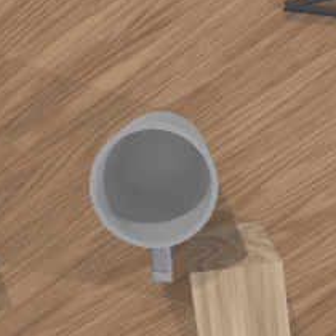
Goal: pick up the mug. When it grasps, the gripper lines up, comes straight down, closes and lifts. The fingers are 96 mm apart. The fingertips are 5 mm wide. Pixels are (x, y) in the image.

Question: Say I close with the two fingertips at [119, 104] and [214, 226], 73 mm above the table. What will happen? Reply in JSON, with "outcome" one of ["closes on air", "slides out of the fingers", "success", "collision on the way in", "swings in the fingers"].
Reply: {"outcome": "success"}
